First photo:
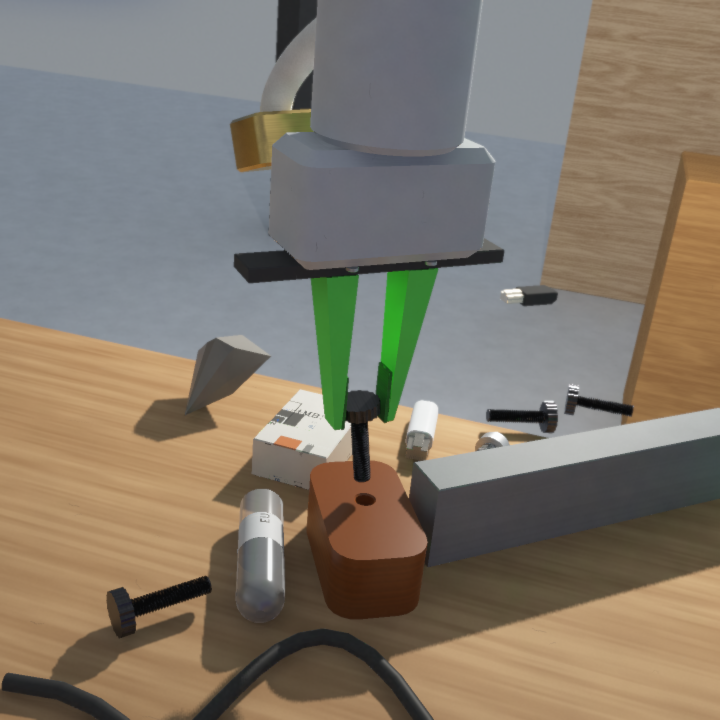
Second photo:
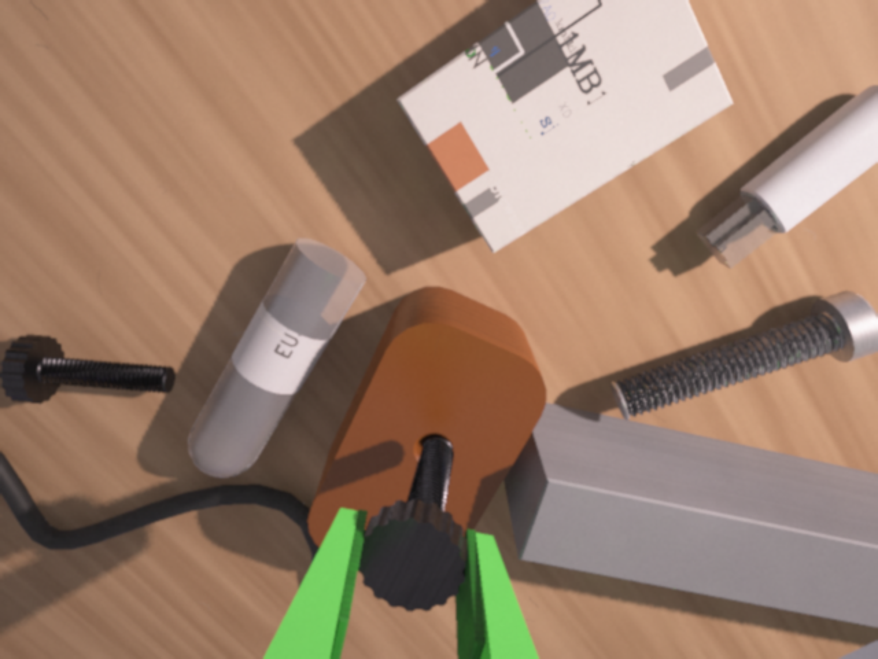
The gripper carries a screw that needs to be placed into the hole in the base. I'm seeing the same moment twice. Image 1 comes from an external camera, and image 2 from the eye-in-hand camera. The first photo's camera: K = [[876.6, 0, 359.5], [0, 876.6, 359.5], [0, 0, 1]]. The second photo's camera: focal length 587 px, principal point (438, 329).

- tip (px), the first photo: (362, 477)
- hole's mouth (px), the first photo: (364, 499)
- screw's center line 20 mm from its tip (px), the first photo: (360, 440)
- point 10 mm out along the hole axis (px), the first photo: (366, 480)
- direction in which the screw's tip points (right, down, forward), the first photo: [0.04, 0.89, 0.46]
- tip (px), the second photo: (437, 452)
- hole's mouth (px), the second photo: (433, 450)
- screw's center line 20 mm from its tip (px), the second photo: (426, 499)
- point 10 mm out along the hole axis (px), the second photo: (433, 472)
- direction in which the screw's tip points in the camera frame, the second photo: [0.12, -0.29, 0.95]
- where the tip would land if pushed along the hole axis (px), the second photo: (437, 433)
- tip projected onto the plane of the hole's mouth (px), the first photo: (360, 493)

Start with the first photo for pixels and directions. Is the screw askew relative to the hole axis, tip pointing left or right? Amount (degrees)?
7 degrees right

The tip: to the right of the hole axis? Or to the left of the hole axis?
left

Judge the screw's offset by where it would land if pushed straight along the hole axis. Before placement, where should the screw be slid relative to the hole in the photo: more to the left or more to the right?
It should be slid more to the right.

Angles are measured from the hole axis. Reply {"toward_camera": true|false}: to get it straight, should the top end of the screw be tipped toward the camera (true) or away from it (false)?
{"toward_camera": false}

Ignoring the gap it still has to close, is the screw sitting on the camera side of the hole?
No

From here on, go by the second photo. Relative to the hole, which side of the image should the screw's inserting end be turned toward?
Left

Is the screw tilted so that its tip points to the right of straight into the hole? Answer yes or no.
yes
